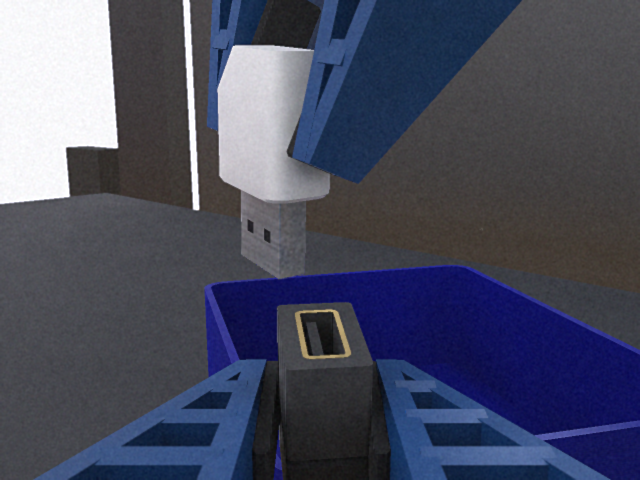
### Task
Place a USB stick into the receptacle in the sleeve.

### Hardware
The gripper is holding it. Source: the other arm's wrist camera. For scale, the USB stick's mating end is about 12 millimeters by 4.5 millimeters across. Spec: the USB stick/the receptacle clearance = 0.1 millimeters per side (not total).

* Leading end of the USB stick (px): (272, 264)
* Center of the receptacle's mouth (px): (321, 332)
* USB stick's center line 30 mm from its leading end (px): (272, 59)
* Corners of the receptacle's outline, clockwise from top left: (299, 313), (333, 311), (346, 354), (308, 356)
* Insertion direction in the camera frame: [-0.01, 0.94, 0.34]
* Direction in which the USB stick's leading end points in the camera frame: [-0.02, 0.95, 0.31]
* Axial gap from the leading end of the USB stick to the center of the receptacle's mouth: 0.0035 m
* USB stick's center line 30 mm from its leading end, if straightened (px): (268, 59)
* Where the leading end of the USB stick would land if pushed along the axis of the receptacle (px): (272, 286)
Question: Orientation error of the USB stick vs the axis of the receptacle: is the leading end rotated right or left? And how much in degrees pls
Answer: Left, 1 deg
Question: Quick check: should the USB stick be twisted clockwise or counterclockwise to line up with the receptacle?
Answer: clockwise
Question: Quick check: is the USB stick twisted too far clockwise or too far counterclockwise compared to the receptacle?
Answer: counterclockwise
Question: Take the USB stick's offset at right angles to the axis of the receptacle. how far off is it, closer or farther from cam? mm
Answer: farther, 15.4 mm
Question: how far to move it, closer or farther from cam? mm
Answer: closer, 15.4 mm
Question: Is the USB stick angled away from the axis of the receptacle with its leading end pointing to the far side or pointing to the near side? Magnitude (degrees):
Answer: Near side, 2 deg
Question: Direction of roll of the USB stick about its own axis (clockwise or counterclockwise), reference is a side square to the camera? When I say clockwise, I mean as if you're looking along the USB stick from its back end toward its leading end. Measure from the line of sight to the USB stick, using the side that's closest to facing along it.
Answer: Counterclockwise
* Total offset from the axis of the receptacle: 0.0168 m
